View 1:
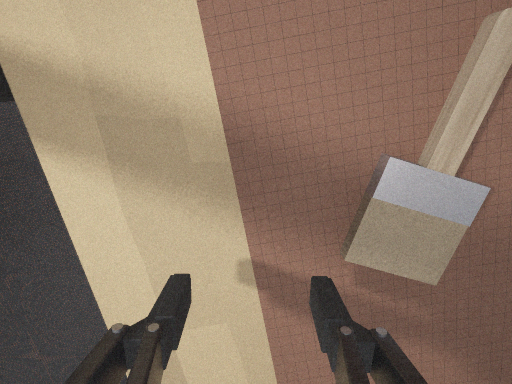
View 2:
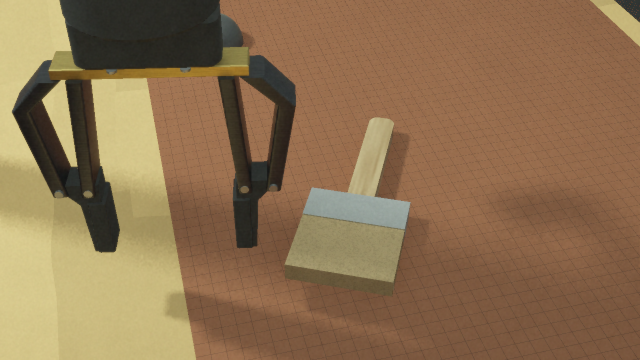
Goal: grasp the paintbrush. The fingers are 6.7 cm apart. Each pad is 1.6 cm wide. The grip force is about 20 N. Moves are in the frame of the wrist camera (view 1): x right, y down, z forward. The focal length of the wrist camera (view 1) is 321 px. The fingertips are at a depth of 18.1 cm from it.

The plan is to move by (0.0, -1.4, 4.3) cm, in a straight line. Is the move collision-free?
No.

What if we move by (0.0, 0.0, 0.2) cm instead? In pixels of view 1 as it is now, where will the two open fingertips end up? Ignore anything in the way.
(192, 287) and (309, 289)

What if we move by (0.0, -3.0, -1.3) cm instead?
(186, 237) and (314, 240)

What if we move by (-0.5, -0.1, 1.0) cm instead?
(186, 282) and (298, 284)

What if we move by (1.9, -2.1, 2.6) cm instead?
(229, 243) and (333, 245)
